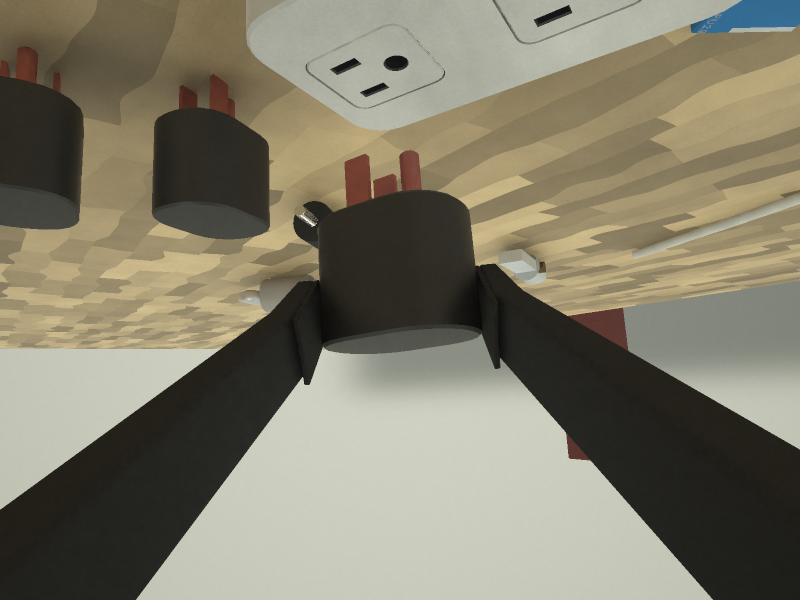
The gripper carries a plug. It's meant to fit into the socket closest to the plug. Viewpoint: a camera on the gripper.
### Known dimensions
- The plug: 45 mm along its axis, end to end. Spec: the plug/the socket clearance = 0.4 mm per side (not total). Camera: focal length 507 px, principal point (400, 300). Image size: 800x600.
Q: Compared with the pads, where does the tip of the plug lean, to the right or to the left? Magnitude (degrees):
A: 0 degrees

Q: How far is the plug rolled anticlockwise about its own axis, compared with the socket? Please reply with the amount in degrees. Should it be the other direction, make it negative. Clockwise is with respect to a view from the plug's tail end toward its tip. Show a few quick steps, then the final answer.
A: Across its tip, its midline runs from (361, 171) to (417, 151)
Matched to the socket, that would run from (361, 171) to (416, 150)
So it's rolled about 1° clockwise
Answer: -1

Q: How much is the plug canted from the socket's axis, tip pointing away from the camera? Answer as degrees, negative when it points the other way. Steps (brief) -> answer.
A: If it were straight, the plug would be seen about 65° from end-on
It's seen about 61° from end-on
Its tail end leans 65 - 61 = 4° nearer to the camera, so its tip points further from the camera
Answer: 4

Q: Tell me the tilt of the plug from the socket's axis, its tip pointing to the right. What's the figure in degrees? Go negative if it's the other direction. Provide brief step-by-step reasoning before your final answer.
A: Tip at (388, 161)
30 mm back along its center line: (396, 277)
If it were straight, that would be at (394, 280)
The difference has a component of 2.6 px to the right
At about 4.23 px/mm, that's 2.6 / 4.23 = 0.6 mm
Its tail end leans asin(0.6 / 30) = 1° that way, so its tip points to the left
Answer: -1

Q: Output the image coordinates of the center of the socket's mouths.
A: (376, 71)

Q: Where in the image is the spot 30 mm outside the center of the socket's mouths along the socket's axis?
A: (382, 182)

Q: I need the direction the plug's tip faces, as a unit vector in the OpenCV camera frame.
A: [-0.07, -0.97, 0.23]

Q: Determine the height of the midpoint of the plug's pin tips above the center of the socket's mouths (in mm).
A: 24.6

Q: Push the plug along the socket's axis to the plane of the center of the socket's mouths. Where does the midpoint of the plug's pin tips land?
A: (383, 71)
